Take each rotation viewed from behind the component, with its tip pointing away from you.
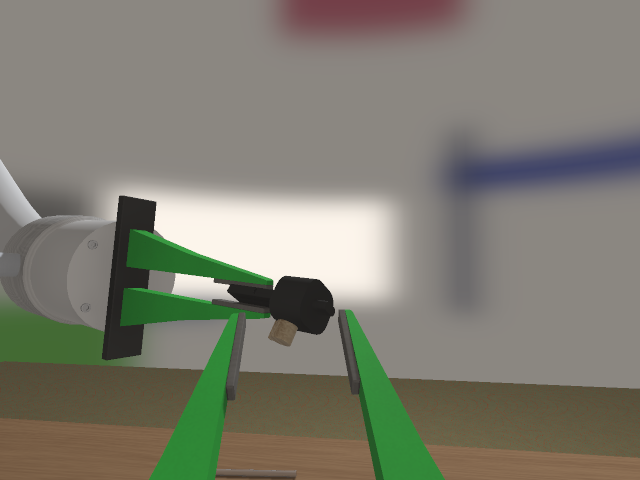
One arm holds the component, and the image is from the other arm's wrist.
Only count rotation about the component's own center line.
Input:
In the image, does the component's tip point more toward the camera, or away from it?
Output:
Toward
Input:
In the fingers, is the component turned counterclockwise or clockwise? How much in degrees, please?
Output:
Counterclockwise, 31 deg
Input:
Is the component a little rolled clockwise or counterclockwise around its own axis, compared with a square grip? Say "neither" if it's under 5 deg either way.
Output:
Counterclockwise
